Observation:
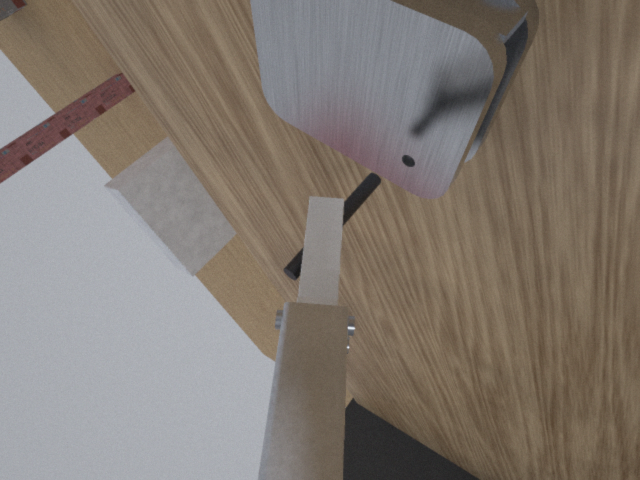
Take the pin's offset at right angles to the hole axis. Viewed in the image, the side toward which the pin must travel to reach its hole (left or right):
Right
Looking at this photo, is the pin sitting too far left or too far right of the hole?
It's sitting too far left.
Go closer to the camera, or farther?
Closer.
